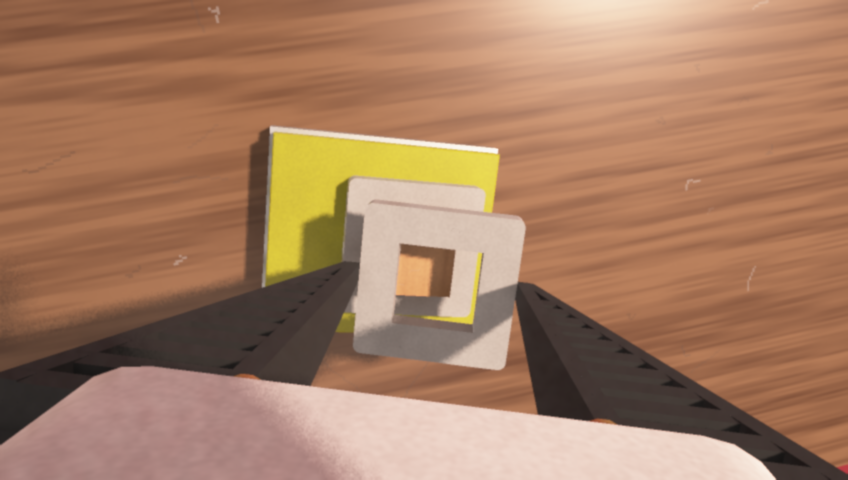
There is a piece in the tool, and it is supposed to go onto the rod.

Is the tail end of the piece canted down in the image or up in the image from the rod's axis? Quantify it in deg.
Up, 1°

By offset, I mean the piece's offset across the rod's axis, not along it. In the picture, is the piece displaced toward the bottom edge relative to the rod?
Yes

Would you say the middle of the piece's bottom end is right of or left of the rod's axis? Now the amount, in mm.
Right, 3.5 mm

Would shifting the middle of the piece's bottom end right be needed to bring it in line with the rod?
No

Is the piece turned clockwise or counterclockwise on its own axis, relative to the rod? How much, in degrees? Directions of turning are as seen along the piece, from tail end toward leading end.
0°

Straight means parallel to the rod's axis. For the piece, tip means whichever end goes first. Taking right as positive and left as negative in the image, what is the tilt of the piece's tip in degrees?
13°

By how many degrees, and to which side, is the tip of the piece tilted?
13° to the right
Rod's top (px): (419, 261)
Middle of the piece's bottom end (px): (437, 281)
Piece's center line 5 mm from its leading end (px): (436, 286)
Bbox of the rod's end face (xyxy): [379, 223, 458, 297]
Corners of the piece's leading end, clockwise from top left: (369, 198), (523, 216), (502, 360), (356, 342)
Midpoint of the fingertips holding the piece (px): (437, 279)
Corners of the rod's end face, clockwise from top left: (386, 223), (458, 228), (449, 297), (379, 294)
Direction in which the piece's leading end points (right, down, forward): [0.06, -0.21, 0.98]
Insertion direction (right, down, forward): [-0.18, -0.23, 0.96]
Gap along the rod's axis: 8.9 mm
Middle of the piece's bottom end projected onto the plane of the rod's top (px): (431, 272)
